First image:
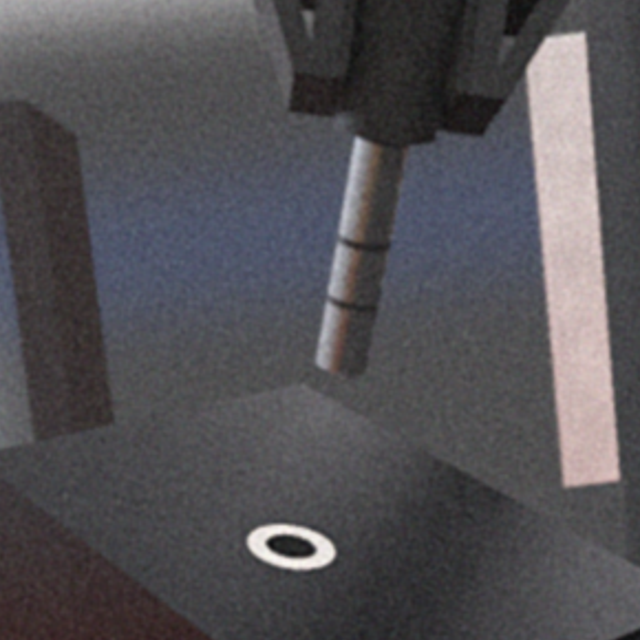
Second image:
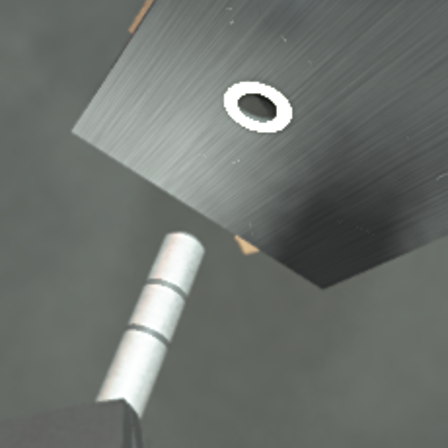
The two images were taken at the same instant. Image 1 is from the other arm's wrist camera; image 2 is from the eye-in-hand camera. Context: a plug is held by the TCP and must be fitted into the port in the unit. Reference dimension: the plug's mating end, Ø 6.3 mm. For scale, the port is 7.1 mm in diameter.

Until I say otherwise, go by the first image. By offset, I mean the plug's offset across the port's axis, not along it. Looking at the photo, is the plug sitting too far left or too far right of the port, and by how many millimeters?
Too far right, 2 mm

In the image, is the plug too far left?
No

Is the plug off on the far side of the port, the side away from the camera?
No

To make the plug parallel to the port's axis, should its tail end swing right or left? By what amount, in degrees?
1° left

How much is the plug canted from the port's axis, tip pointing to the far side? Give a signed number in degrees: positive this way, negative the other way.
-2

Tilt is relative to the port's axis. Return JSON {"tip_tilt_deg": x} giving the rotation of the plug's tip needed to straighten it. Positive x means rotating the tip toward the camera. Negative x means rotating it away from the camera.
{"tip_tilt_deg": -2}

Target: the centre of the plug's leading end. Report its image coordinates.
(340, 372)

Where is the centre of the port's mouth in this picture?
(291, 546)

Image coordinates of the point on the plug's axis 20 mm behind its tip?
(369, 215)

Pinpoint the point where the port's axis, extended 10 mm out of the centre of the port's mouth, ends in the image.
(302, 479)

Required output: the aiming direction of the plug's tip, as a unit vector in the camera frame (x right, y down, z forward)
[-0.14, 0.91, 0.39]

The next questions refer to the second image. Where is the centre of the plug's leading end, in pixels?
(186, 240)

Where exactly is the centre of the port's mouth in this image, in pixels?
(257, 107)

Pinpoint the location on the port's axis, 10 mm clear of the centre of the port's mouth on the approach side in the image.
(238, 150)

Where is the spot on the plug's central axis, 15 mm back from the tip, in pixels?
(151, 326)

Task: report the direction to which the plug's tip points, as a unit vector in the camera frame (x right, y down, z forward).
[0.39, -0.74, 0.54]

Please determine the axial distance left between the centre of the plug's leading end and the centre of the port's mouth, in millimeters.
27

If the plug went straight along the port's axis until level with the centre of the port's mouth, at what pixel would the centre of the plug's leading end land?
(241, 116)

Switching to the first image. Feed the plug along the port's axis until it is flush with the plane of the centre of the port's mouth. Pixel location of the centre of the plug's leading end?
(307, 561)
